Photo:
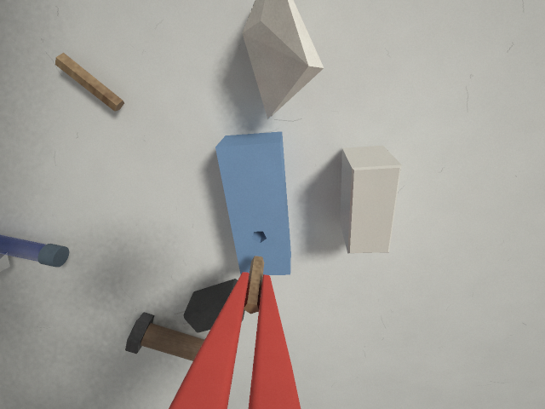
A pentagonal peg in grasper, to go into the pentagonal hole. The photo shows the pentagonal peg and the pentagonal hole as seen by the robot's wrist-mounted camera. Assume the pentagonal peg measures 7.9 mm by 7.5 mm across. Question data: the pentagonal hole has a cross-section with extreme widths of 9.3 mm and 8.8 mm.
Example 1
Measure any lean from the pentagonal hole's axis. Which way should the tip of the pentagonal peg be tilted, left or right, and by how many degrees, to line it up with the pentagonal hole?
Right, 2 degrees
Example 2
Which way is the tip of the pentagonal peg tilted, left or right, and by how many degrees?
Left, 2 degrees
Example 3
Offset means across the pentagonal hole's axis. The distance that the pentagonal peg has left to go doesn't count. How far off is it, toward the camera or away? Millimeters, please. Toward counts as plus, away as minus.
-10.5 mm
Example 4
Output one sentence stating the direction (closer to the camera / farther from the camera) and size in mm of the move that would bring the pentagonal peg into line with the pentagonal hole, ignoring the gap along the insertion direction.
Move it 10.5 mm closer to the camera.
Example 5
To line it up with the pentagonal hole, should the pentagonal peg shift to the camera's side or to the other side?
the camera's side
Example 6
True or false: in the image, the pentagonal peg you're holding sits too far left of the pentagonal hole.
False
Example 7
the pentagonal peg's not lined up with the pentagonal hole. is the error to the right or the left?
to the right
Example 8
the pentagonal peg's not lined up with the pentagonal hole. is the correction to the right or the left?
to the left
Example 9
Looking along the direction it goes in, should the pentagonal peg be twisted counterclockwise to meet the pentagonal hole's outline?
Yes.
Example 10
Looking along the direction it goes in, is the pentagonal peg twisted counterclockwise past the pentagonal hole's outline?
No.
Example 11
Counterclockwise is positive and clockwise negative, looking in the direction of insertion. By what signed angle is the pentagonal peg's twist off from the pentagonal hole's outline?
-13°
